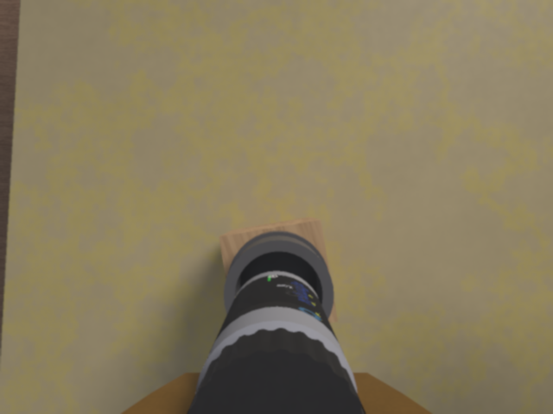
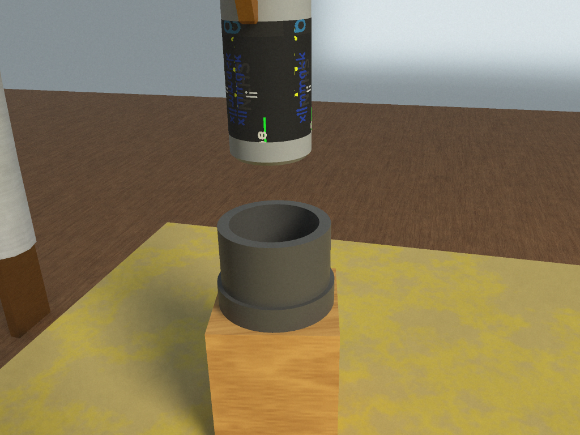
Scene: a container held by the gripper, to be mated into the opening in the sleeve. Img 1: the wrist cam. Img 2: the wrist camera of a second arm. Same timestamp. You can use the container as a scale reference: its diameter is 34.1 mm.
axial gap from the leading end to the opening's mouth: 30.8 mm
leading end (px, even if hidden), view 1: (276, 315)
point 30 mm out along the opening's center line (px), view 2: (271, 156)
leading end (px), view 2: (270, 154)
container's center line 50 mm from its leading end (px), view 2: (266, 28)
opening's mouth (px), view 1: (278, 295)
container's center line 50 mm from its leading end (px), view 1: (276, 371)
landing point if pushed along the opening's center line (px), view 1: (276, 296)
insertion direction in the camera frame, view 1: [0.00, 0.00, 1.00]
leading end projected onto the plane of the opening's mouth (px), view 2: (273, 220)
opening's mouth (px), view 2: (274, 221)
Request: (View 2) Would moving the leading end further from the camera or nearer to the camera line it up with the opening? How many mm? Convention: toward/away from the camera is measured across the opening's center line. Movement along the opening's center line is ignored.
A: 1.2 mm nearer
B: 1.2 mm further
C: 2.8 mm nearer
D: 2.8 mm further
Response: A
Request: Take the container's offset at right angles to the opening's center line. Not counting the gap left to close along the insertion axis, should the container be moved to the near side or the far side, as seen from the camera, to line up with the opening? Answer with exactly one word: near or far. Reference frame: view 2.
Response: near
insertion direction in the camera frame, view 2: [0.02, 0.91, 0.41]
